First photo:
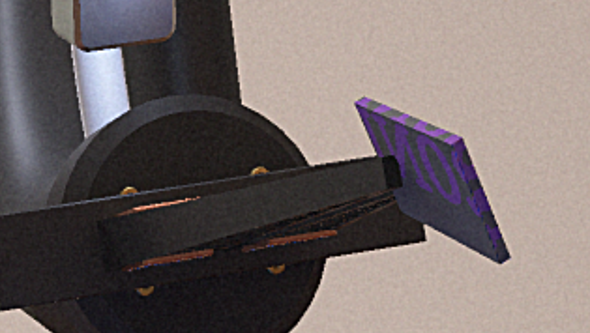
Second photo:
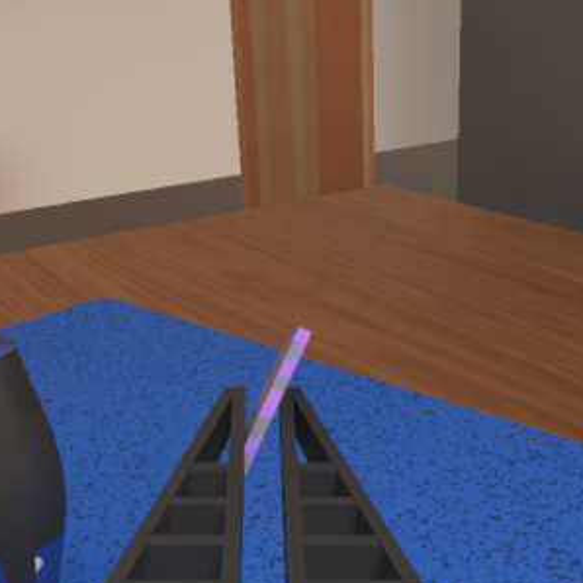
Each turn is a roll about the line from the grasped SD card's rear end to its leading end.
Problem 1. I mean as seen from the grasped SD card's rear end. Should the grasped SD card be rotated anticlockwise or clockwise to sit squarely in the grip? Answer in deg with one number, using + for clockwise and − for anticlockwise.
-25
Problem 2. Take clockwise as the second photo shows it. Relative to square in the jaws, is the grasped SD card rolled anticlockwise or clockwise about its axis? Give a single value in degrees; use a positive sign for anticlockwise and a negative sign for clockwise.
-25
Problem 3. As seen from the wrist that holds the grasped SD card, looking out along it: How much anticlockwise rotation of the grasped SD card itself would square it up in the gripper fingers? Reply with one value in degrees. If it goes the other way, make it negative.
+25
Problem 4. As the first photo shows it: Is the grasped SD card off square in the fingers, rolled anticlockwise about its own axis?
Yes
